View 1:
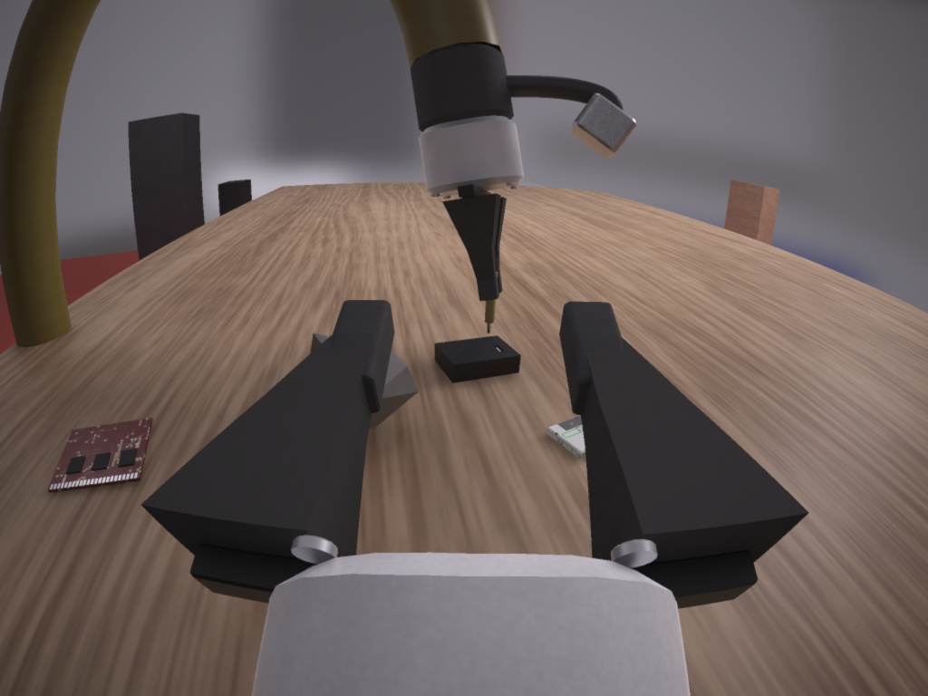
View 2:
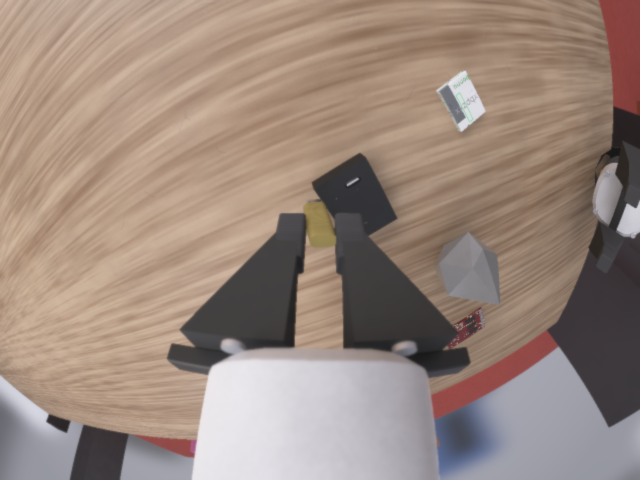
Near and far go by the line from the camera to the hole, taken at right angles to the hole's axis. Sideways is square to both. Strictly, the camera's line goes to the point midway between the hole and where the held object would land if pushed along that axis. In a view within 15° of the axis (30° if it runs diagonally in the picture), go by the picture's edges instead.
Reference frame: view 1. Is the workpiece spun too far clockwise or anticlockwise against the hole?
clockwise
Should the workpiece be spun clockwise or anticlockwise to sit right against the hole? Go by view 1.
anticlockwise
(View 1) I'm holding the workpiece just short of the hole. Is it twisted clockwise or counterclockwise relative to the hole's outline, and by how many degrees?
Clockwise, 32 degrees.
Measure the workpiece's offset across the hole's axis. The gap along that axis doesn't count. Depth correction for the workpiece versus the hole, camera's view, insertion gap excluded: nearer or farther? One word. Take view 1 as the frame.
nearer
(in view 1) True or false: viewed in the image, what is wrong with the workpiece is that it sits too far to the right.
False
